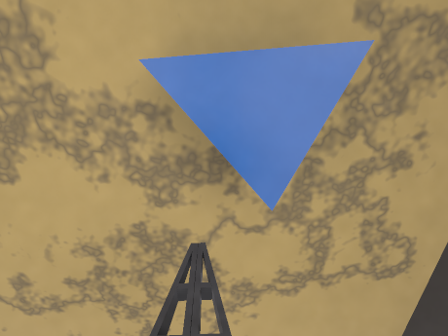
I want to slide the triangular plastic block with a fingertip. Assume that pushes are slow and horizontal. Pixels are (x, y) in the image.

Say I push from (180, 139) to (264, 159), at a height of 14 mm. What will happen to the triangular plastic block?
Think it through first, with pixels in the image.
In the image, it goes mostly right.
The center of mass is at (253, 105).
The push's line passes below the center of mass.
Pushing right, below the center of mass, turns it counterclockwise.
Answer: It slides, and turns counterclockwise by about 25° (seen from above).
